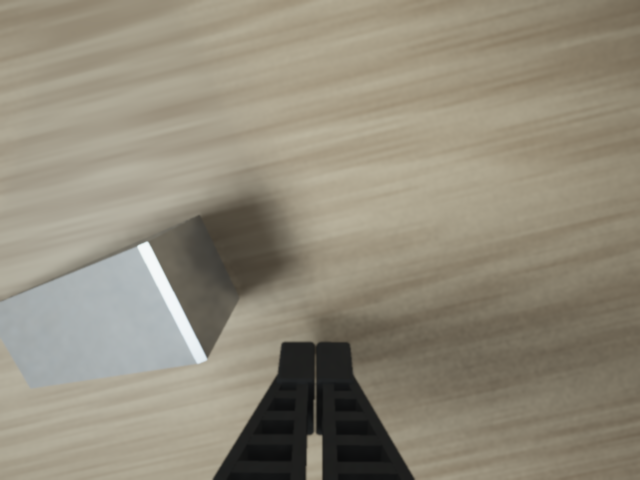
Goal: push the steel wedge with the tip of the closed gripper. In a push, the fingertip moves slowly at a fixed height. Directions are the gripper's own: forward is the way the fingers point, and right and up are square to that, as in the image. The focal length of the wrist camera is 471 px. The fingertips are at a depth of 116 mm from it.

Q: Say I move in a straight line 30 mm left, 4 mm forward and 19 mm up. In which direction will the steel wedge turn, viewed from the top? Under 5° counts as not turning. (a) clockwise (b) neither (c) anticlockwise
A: c

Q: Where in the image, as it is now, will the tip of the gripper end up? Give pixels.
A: (188, 288)

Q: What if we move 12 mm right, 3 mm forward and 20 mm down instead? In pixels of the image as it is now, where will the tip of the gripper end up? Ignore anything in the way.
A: (359, 422)

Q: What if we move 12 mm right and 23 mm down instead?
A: (361, 437)

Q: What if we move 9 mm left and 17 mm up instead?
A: (276, 307)
